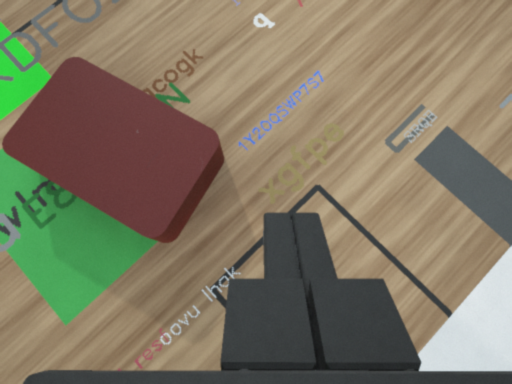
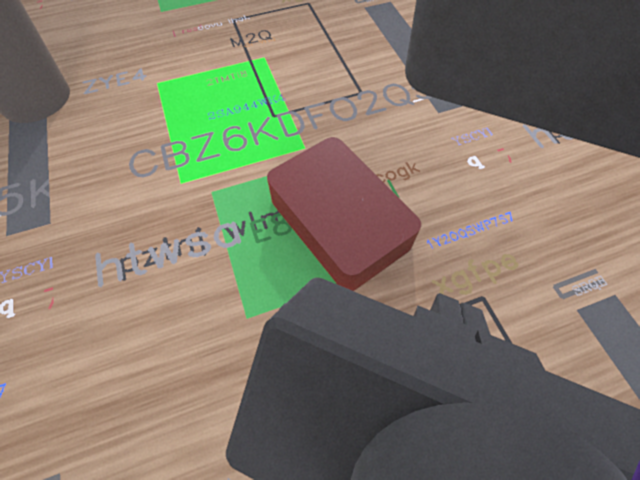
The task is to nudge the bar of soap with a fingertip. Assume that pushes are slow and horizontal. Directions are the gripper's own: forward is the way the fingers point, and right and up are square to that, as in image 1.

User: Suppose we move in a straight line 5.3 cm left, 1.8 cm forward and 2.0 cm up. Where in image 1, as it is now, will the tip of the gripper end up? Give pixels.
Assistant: (171, 168)

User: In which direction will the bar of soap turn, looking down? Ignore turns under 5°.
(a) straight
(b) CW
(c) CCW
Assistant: a

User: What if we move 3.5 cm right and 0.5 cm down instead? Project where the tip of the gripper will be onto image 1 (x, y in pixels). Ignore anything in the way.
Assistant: (370, 237)
